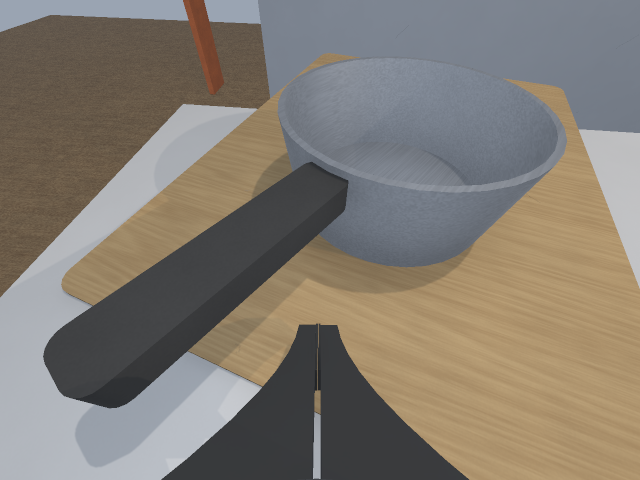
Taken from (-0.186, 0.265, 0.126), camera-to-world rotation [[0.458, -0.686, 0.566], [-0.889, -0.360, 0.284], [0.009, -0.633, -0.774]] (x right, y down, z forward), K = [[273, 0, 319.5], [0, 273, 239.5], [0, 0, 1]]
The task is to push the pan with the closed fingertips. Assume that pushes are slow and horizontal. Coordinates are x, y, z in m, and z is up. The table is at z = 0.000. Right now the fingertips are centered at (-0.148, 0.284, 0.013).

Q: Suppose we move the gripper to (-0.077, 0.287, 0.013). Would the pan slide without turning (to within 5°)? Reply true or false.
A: true

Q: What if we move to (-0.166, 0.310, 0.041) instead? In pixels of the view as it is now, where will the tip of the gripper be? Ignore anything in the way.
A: (222, 313)

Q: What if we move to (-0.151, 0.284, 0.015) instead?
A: (314, 336)

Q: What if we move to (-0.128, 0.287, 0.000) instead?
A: (332, 303)

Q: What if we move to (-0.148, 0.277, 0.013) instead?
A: (333, 339)

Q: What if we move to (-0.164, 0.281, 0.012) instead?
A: (306, 373)
